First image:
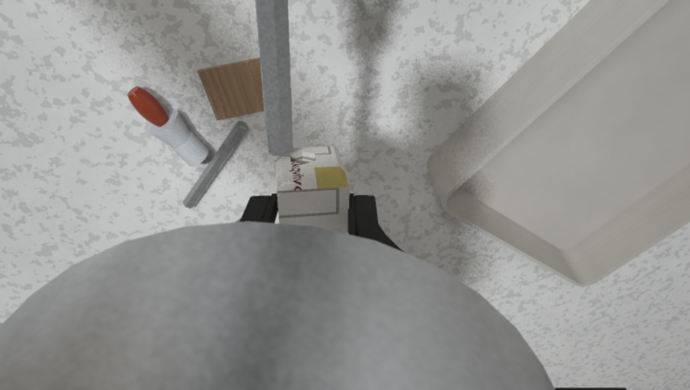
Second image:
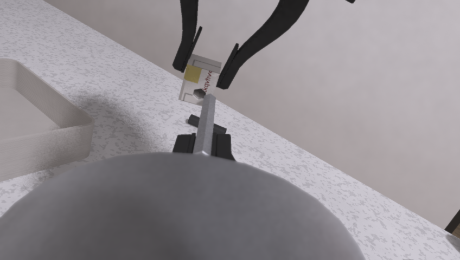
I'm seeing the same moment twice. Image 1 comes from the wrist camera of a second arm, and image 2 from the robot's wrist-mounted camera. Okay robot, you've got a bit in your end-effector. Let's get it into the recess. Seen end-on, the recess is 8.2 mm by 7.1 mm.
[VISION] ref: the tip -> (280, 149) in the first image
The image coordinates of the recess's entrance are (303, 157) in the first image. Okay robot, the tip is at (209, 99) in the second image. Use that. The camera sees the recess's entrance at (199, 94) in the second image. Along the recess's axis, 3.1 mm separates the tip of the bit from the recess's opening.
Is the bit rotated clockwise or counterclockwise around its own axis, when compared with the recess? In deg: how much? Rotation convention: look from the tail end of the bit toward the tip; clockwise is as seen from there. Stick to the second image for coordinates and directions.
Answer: Counterclockwise, 6.7°

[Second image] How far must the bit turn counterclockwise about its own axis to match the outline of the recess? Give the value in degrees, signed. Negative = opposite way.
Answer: -6.7

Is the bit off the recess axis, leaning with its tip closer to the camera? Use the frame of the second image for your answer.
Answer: No

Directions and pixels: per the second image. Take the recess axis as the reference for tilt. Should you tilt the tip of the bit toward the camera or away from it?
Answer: toward

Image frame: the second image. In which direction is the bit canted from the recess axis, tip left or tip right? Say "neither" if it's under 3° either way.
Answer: neither

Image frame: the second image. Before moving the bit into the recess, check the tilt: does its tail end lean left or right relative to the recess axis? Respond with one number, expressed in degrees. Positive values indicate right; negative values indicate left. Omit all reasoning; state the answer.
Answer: +0.6
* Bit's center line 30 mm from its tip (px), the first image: (274, 45)
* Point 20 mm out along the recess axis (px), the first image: (300, 87)
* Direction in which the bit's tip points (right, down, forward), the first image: [-0.05, 0.73, 0.68]
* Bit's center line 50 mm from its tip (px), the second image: (204, 136)
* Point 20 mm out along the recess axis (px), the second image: (194, 113)
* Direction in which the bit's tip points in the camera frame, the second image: [-0.02, -0.40, 0.92]
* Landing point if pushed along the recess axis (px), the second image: (210, 96)
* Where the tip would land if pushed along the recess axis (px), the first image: (280, 159)
